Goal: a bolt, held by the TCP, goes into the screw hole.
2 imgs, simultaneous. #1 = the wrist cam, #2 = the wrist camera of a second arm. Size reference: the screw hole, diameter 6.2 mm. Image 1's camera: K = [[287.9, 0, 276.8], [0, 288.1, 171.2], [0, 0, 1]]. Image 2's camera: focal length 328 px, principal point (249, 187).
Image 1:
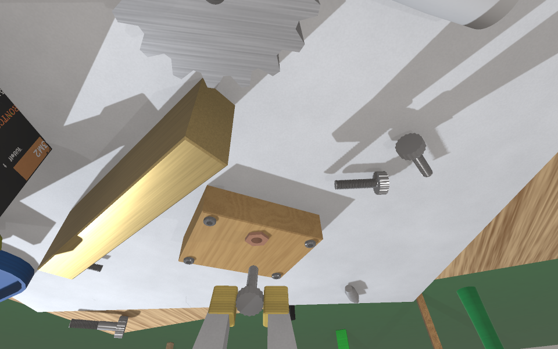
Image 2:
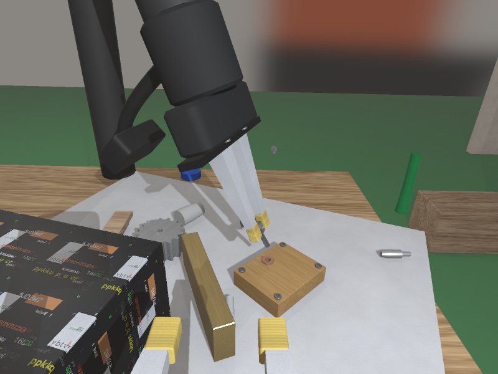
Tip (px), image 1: (253, 269)
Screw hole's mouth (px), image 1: (256, 240)
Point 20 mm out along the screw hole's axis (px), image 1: (256, 275)
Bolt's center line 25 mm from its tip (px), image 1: (249, 303)
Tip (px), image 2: (267, 246)
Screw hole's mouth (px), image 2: (267, 259)
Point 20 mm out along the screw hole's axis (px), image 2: (268, 242)
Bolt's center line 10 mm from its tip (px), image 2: (263, 237)
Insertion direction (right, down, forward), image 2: [-0.02, 0.89, 0.45]
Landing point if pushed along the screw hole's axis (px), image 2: (267, 260)
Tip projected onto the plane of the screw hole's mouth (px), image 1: (254, 240)
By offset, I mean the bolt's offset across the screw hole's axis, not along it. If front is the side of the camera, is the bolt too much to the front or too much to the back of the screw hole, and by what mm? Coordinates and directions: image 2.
Too much to the front, 1.2 mm.
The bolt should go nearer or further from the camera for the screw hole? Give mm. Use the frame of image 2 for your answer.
Further, 1.2 mm.
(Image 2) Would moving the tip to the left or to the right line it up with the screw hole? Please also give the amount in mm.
Right, 0.8 mm
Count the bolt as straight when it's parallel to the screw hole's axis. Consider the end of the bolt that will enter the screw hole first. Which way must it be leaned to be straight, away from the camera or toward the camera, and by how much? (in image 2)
Away from the camera, 8°
